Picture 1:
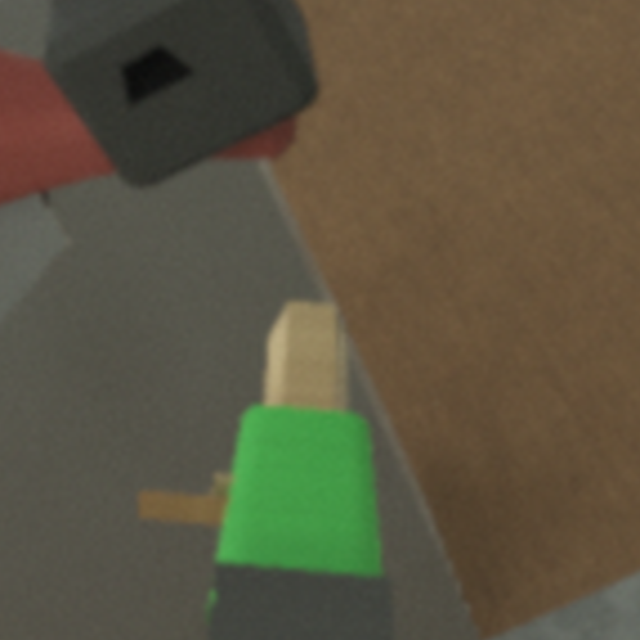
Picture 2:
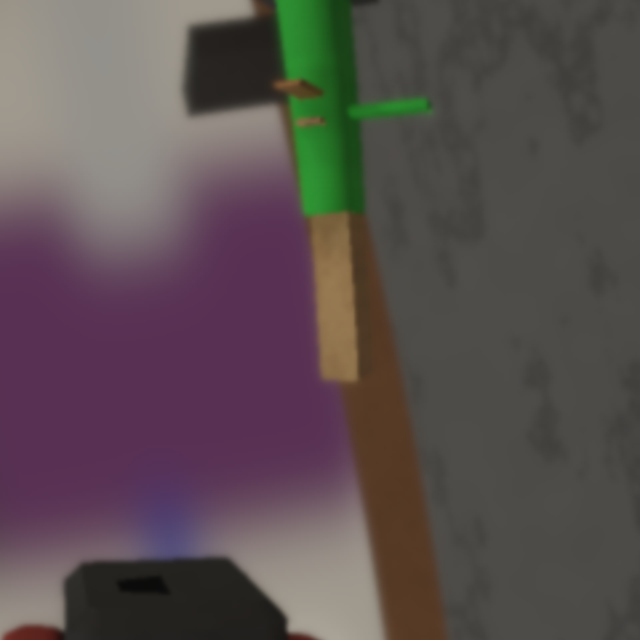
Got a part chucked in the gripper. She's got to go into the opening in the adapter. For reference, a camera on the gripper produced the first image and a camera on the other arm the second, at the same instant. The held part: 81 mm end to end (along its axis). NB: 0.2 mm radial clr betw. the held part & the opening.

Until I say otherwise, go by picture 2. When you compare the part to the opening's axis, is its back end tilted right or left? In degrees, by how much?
3° left
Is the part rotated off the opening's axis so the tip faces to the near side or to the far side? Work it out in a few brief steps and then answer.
If it were straight, the part would be seen about 89° from end-on
It's seen about 83° from end-on
Its back end leans 89 - 83 = 6° to the near side, so its tip points to the far side
Final answer: far side
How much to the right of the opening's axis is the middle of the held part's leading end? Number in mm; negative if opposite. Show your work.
Tip at [346, 377], opening at [141, 585]
Gap along the axis ≈ 18.6 mm
Pushed straight in, it lands at [345, 563]
Its miss has a component of 204.1 px right
Scale that way ≈ 10.46 px/mm
Offset = 204.1 / 10.46 = 19.5 mm
Final answer: 19.5
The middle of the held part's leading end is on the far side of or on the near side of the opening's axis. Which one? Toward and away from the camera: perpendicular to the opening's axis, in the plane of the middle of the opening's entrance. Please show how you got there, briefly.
Picture 2: tip at [346, 377], opening at [141, 585]
Picture 1: tip at [310, 320], opening at [151, 72]
Let g be the gap along the axis, d the offset away from picture 2's camera, and s the offset to the right in picture 2
s ≈ 19.5 mm
In picture 2 it looks 19.7 mm out along the axis: 0.97 g + 0.24 d - 0.03 s = 19.7
In picture 1 it looks 14.5 mm across the axis (right is positive): 0.95 d + 0.31 s = 14.5
Solving: g = 18.7 mm, d = 8.9 mm
Final answer: far side
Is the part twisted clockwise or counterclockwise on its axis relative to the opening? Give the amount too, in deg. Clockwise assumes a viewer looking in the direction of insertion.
33° clockwise
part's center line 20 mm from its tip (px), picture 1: [304, 461]
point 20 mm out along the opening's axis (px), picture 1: [151, 179]
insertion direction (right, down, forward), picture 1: [-0.02, -0.66, 0.75]
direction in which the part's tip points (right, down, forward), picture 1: [0.08, -0.65, 0.76]
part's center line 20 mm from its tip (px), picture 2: [332, 173]
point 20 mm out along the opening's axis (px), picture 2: [138, 366]
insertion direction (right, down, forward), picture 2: [0.02, 1.00, -0.01]
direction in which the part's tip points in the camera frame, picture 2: [0.08, 0.99, 0.08]
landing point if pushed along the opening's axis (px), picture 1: [295, 212]
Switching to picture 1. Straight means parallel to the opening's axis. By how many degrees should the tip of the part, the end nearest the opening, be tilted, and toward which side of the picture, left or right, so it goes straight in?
6° to the left
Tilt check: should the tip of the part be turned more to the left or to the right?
left
